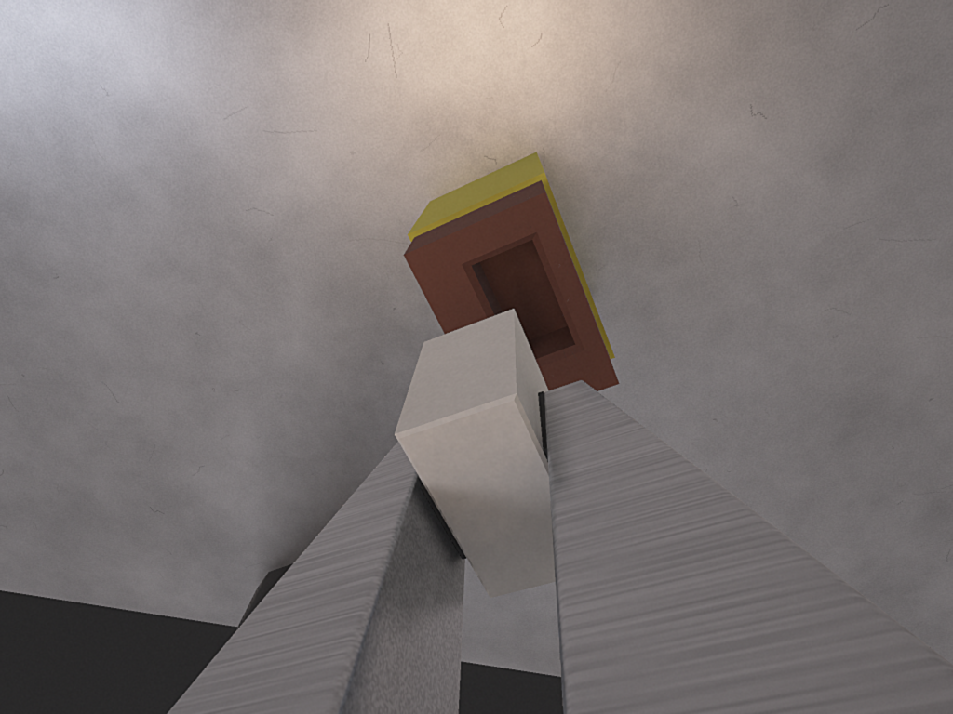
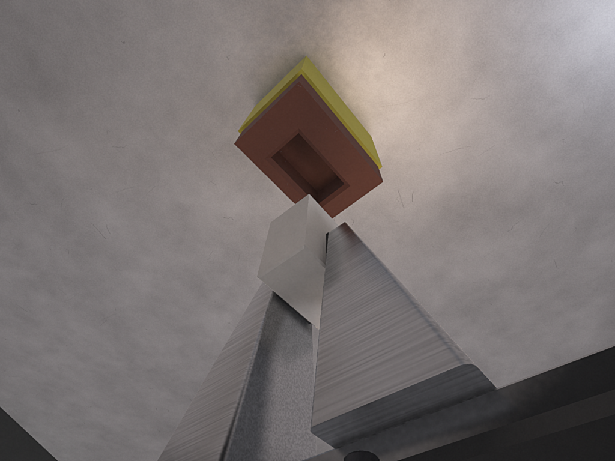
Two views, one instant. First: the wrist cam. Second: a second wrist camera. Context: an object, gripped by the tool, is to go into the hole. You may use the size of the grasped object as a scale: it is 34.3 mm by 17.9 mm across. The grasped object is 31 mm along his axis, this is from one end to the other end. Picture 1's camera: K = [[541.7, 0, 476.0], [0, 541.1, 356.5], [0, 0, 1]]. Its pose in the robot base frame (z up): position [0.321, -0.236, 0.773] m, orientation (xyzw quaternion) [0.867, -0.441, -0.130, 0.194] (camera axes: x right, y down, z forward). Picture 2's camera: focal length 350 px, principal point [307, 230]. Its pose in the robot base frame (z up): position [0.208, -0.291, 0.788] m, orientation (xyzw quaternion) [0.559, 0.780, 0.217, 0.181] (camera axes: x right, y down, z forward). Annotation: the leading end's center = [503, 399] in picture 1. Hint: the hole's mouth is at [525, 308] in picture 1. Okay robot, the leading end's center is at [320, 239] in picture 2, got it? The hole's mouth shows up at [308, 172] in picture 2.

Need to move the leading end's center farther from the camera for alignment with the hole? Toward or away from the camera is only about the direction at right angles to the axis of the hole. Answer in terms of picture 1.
Yes
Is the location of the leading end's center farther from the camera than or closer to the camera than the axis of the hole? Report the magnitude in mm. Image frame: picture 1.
4.0 mm closer
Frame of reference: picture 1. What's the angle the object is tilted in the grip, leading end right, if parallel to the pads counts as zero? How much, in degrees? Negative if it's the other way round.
0
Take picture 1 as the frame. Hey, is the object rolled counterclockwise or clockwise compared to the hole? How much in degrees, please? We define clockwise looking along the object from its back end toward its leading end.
1° clockwise
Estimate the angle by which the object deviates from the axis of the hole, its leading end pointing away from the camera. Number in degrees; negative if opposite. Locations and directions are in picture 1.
0
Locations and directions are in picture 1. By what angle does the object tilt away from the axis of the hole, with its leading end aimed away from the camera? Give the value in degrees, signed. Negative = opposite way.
0
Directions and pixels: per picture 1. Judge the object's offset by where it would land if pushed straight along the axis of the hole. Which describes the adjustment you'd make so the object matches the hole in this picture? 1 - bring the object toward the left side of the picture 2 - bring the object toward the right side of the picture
2
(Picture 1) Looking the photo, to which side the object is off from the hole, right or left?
Left
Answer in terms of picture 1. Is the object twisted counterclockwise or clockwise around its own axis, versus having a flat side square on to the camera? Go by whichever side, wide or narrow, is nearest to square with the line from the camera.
Counterclockwise
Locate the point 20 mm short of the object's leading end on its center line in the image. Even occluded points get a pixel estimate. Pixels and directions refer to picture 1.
[502, 463]
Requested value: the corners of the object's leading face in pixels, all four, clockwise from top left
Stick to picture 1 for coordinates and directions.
[428, 342], [512, 311], [571, 451], [495, 474]
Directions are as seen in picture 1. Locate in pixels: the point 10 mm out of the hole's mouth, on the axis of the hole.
[526, 322]
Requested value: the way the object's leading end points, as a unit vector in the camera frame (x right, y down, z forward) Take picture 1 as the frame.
[0.05, -0.45, 0.89]
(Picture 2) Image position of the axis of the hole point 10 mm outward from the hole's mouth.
[307, 180]
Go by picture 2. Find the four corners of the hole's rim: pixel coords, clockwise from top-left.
[270, 158], [298, 134], [344, 185], [317, 206]
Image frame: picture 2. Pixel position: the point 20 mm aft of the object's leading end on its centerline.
[319, 275]
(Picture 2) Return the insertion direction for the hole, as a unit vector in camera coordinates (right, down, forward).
[0.04, -0.54, 0.84]
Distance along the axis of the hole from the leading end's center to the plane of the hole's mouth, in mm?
57.2 mm
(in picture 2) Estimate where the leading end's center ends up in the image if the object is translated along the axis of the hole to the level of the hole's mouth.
[321, 175]
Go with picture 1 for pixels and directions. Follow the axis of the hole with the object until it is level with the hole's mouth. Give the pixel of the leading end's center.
[505, 296]
